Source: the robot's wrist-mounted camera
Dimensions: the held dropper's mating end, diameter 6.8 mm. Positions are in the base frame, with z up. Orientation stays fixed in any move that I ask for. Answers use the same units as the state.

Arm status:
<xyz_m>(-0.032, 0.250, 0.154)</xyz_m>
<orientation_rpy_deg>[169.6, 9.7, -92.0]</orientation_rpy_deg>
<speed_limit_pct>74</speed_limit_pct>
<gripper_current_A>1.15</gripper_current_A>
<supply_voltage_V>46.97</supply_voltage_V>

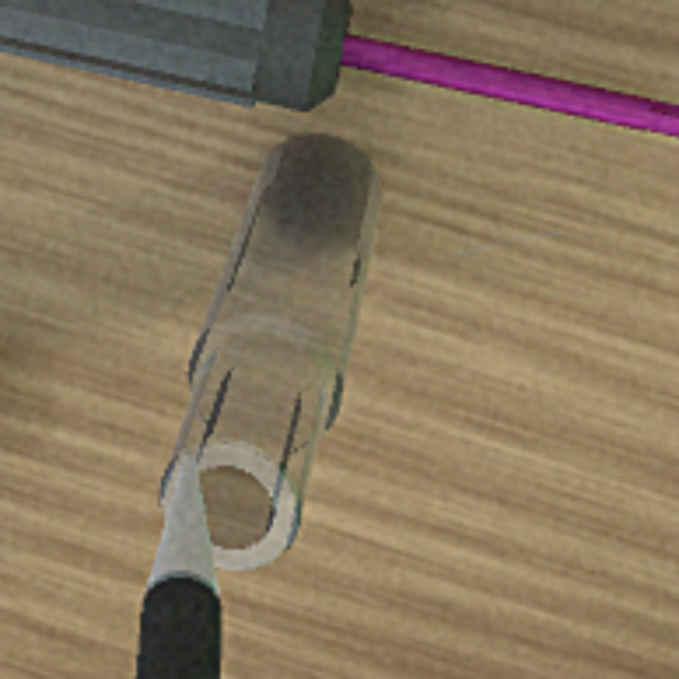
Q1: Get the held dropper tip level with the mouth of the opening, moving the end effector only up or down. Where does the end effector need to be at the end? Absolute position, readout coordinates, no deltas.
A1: (-0.032, 0.250, 0.153)
